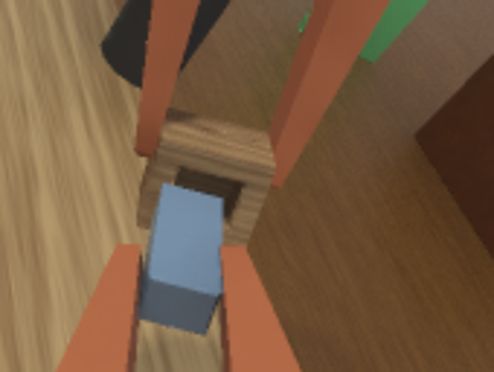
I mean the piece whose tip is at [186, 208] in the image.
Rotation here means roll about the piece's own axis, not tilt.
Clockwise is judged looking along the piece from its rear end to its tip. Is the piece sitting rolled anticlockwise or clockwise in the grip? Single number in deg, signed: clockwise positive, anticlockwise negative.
15
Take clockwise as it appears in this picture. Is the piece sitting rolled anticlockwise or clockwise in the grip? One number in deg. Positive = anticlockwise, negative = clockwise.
-15
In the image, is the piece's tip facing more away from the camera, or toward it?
Away
